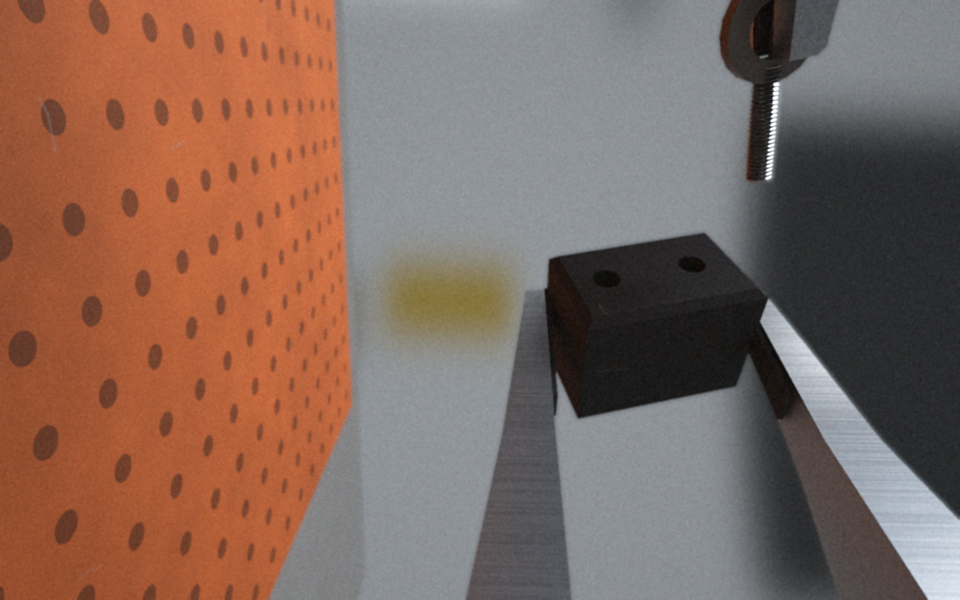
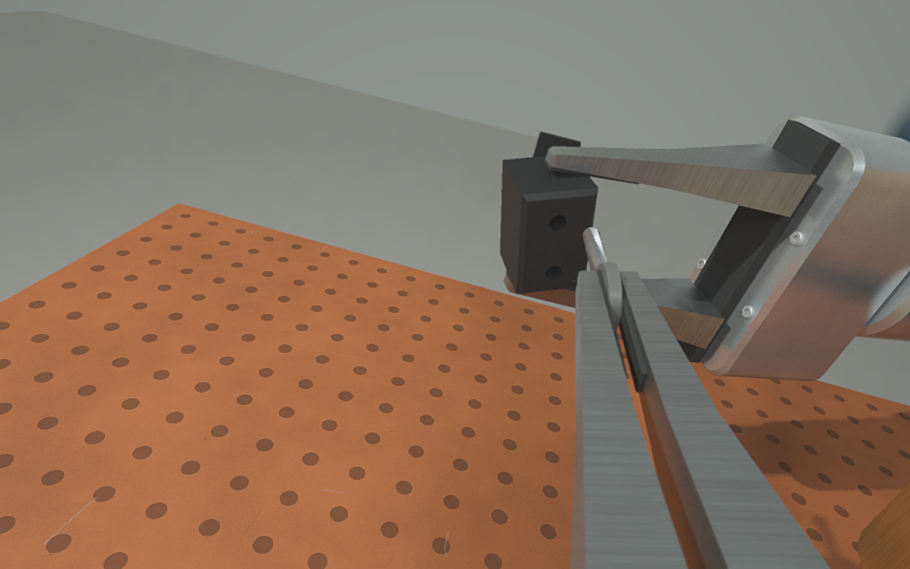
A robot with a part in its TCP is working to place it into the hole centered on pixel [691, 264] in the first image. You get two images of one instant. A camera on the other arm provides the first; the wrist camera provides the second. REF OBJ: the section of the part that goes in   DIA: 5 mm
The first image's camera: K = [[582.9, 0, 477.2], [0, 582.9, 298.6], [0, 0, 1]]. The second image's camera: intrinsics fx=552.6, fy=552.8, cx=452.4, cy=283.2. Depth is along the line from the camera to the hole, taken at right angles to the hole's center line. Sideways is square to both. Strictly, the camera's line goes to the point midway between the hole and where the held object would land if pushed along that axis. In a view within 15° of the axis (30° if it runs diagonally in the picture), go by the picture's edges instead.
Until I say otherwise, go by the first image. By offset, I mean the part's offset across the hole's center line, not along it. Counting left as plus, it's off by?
-8 mm
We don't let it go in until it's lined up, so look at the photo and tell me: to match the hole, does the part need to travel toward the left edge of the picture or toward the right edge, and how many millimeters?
Toward the left edge, 8 mm
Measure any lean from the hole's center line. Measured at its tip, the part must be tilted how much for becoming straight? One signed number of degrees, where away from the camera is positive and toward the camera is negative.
+5.8°
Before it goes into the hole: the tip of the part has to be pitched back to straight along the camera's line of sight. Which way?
Away from the lens
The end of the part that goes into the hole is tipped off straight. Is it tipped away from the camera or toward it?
toward
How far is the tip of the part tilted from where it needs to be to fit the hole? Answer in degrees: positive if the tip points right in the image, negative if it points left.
+10.4°
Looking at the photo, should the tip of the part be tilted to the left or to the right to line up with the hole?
To the left.
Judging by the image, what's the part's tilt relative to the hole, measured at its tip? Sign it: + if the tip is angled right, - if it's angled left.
10.4°
